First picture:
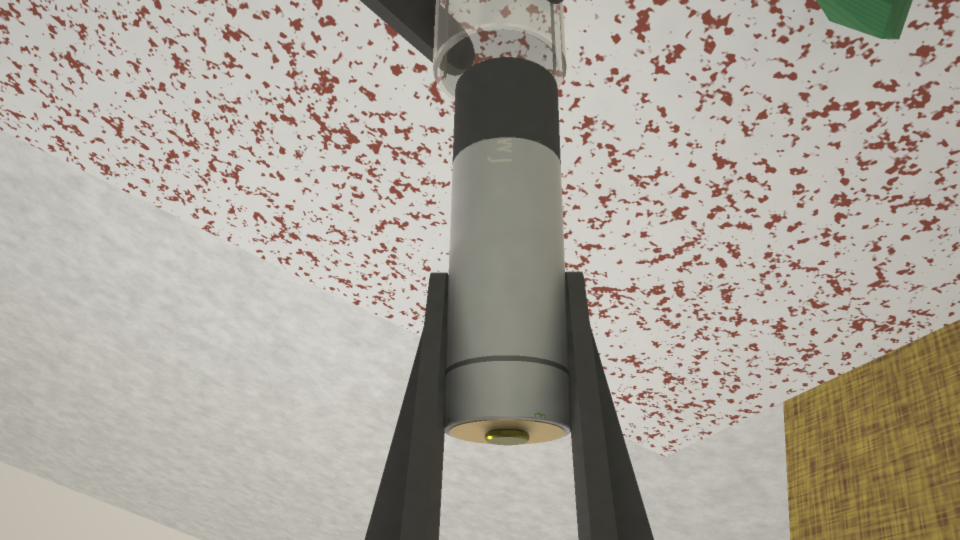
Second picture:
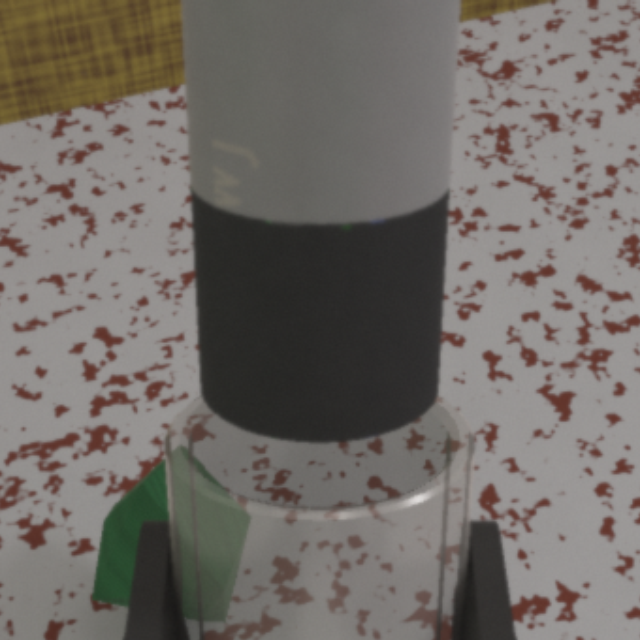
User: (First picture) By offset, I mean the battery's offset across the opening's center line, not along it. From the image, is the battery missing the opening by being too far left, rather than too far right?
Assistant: No
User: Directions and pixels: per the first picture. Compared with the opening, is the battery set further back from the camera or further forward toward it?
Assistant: Further back
